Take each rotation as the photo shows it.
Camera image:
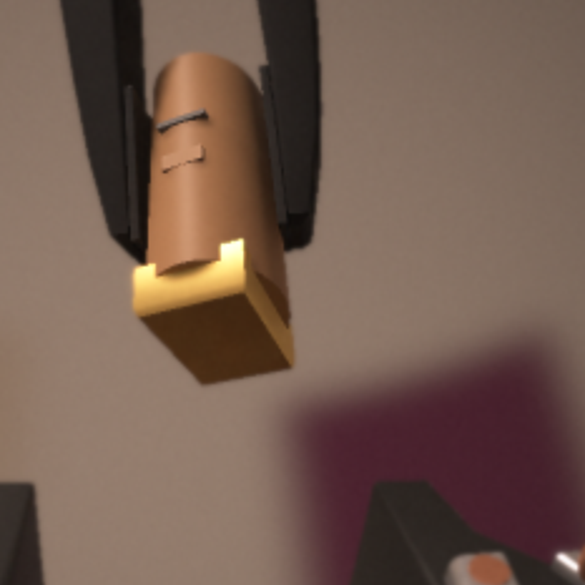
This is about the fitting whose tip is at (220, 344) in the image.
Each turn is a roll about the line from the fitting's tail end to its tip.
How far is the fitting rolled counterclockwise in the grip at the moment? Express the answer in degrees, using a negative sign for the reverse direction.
+12
